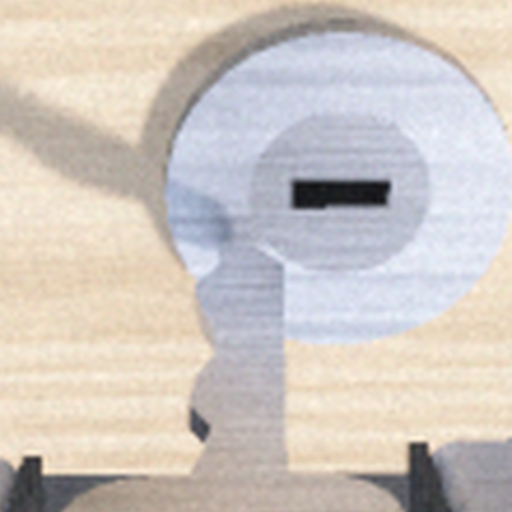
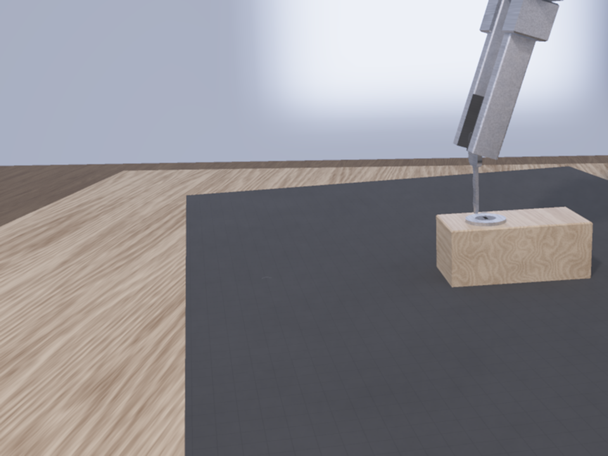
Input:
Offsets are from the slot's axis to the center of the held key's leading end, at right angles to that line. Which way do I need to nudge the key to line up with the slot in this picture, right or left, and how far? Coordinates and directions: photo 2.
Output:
Right, 5.8 mm
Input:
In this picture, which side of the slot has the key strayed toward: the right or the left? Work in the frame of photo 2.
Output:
It has strayed toward the left.
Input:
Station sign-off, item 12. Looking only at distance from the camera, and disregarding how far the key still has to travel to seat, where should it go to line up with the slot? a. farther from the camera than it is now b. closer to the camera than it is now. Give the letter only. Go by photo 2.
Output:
b
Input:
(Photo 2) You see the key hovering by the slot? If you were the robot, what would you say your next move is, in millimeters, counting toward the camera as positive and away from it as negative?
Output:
+6.0 mm
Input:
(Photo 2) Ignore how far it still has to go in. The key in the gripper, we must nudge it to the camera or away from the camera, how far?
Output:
To the camera, 6.0 mm.
